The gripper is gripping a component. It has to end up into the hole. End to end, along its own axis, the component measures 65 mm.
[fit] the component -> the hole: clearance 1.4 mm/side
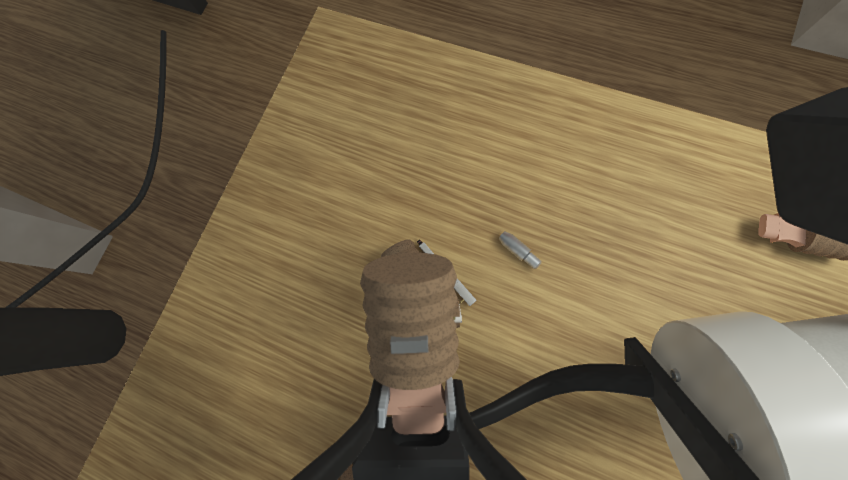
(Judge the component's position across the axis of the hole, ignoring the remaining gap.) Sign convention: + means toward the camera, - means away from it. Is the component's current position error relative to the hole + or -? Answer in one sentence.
The error is -.
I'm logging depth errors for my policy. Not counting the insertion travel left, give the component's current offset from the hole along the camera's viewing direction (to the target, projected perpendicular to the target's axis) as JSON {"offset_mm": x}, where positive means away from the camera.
{"offset_mm": 2.0}
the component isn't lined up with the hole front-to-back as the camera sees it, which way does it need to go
forward, toward the camera
